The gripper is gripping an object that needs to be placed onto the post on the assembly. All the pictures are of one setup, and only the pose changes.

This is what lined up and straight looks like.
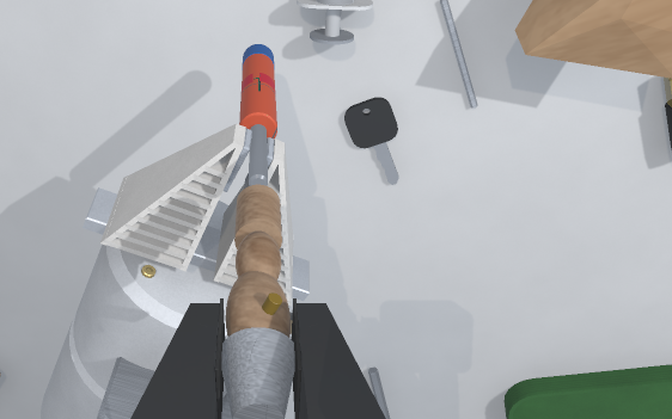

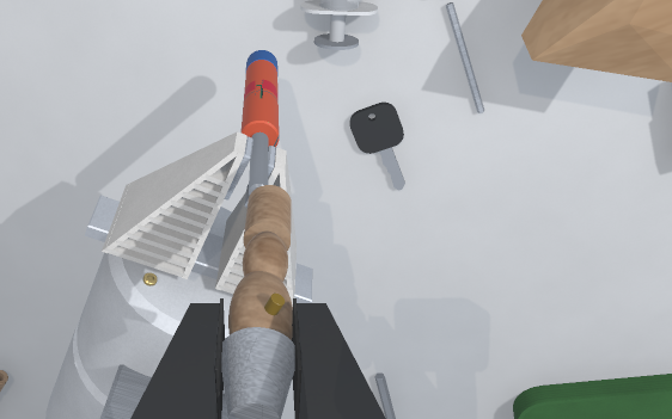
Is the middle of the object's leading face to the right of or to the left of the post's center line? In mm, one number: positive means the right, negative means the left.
3
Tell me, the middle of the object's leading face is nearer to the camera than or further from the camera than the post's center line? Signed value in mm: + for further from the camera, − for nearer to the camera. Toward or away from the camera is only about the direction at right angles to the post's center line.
-2
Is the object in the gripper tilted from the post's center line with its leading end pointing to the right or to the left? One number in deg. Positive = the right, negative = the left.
2
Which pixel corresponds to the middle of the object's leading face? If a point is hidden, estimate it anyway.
(269, 202)
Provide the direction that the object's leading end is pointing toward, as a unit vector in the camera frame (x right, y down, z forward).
[0.06, -0.56, 0.83]

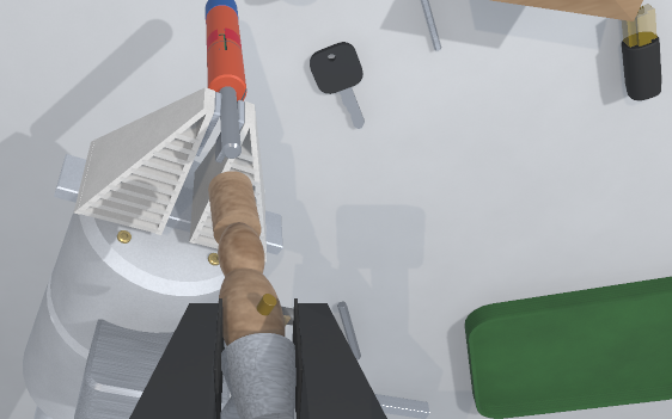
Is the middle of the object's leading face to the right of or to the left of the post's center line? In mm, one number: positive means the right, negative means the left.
-1
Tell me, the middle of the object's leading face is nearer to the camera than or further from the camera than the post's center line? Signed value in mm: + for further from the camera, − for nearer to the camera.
0
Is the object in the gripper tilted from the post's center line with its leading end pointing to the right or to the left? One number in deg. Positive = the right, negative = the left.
-3
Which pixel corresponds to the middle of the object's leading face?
(230, 188)
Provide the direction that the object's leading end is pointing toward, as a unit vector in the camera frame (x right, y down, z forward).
[-0.14, -0.64, 0.76]

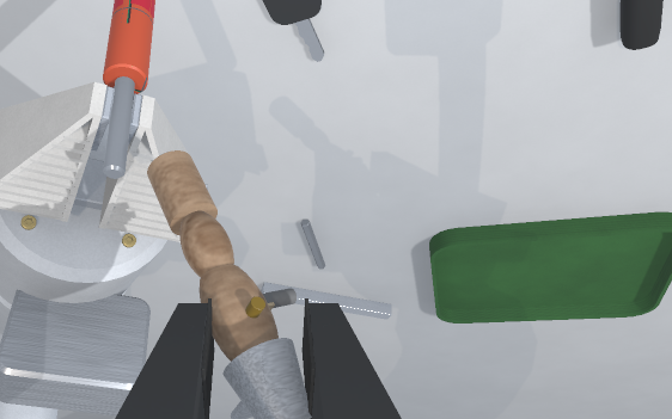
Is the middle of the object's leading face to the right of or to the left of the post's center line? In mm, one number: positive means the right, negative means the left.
14
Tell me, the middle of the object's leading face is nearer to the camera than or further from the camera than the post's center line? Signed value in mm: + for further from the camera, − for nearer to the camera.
-9
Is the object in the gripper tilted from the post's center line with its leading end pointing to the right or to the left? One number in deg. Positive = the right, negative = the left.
-21
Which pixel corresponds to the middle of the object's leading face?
(169, 166)
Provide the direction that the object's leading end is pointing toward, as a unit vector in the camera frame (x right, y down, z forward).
[-0.41, -0.75, 0.52]

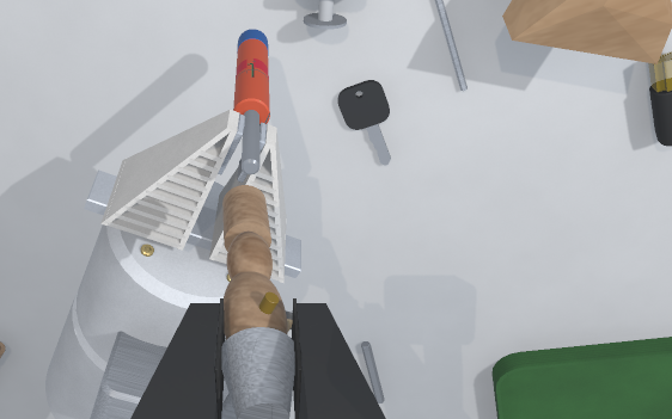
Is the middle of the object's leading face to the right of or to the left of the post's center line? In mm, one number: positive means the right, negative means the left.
-2
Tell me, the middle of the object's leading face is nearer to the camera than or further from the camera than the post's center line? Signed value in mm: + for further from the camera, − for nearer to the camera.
-2
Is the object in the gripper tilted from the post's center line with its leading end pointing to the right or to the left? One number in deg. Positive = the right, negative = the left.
-4
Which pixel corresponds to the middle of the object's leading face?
(244, 202)
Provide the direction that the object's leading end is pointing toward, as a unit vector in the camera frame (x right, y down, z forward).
[-0.07, -0.56, 0.83]

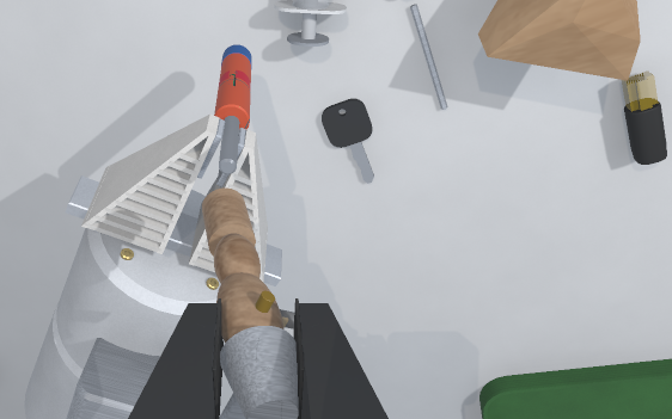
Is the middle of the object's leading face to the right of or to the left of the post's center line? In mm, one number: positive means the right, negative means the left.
0
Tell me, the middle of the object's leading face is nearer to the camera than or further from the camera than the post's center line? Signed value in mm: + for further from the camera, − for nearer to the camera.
-1
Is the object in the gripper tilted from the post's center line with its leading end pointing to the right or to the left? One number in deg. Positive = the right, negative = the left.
-10
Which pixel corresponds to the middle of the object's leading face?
(223, 206)
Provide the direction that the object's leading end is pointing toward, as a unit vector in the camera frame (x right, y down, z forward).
[-0.18, -0.54, 0.82]

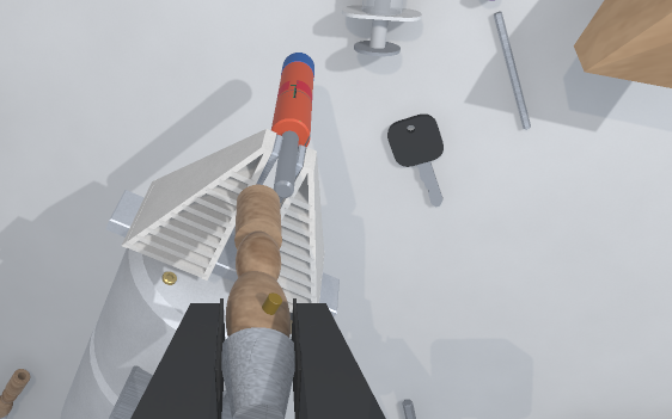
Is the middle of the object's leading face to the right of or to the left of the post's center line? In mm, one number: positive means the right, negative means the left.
-6
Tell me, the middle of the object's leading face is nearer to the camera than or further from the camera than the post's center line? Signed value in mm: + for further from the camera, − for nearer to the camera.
4
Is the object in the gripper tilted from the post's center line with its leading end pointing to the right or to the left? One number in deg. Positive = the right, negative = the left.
-6
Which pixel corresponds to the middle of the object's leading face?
(258, 202)
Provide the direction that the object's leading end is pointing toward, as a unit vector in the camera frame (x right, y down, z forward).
[0.00, -0.56, 0.83]

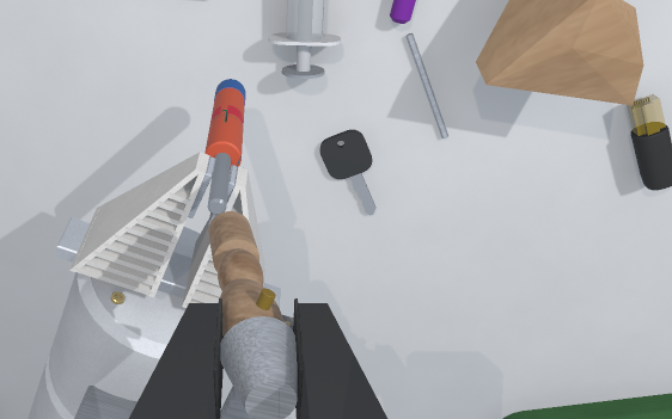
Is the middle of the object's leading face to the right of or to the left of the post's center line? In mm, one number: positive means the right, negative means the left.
4
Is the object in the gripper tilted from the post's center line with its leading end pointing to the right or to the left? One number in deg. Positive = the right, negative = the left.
-8
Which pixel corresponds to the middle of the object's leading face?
(229, 230)
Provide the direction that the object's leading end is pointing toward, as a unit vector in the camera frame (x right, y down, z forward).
[-0.15, -0.39, 0.91]
